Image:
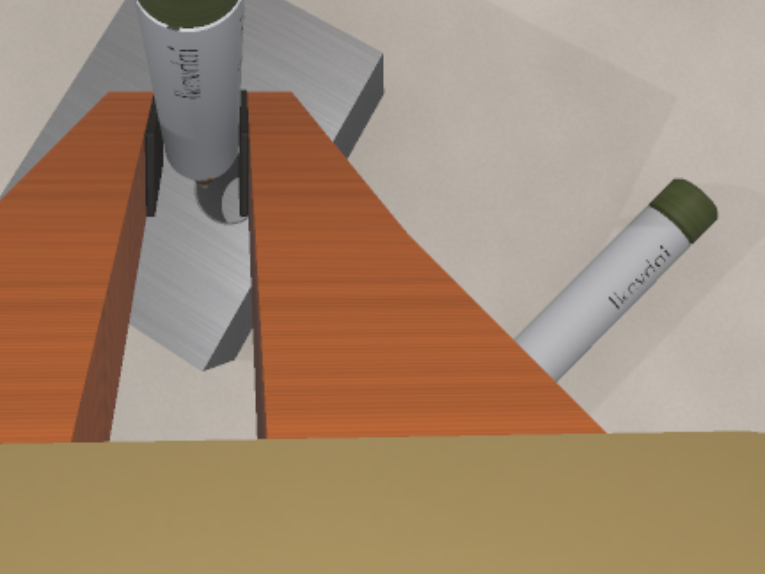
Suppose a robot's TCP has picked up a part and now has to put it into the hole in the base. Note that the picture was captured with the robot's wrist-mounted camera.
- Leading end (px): (204, 185)
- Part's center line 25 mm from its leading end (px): (201, 148)
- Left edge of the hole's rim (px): (196, 188)
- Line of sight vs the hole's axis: 10.7°

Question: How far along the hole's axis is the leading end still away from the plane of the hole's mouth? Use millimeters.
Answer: Can't tell exactly when looking along the axis: about 0 to 14 mm. A side view would settle it.
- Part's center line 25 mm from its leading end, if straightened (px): (178, 168)
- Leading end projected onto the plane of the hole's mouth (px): (212, 190)
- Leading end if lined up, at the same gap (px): (222, 182)

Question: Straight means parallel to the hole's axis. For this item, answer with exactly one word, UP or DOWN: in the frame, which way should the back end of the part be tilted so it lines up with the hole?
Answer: DOWN

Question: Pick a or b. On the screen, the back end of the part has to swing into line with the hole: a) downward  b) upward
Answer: a

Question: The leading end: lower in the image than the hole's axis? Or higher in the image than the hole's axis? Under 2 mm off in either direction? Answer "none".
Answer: none

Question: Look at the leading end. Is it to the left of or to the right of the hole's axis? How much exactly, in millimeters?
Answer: 3.4 mm left

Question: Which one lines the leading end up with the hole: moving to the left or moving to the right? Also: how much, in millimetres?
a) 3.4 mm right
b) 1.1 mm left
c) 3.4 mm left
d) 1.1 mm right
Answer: a
